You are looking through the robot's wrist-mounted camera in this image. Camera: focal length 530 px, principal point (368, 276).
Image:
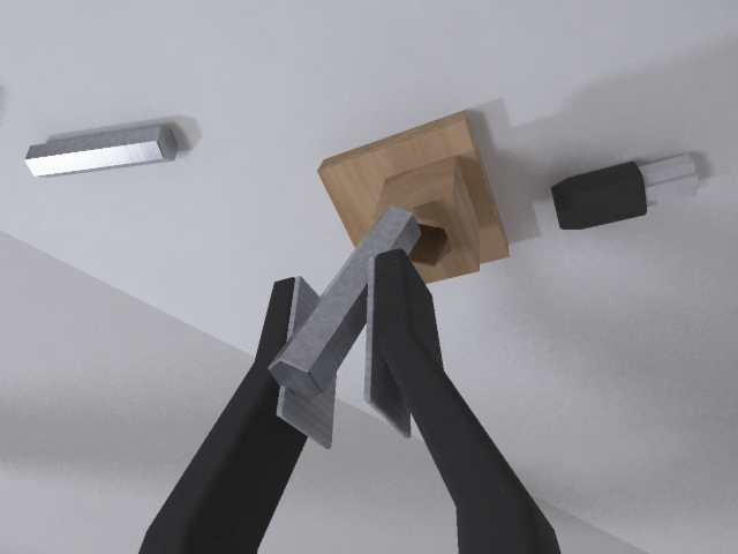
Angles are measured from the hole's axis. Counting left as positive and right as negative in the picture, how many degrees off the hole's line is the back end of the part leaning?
15°
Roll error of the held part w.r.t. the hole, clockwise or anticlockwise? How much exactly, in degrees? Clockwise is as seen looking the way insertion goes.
0°
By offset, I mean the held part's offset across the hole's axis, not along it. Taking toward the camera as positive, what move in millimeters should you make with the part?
-10 mm
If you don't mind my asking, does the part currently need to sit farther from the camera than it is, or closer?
farther
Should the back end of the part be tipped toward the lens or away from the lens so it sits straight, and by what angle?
Toward the lens, 9°
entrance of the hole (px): (426, 245)
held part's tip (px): (399, 225)
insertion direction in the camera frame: [0.16, -0.58, 0.80]
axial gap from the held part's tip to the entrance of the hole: 9 mm
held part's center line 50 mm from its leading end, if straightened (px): (371, 348)
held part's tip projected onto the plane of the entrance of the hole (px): (403, 210)
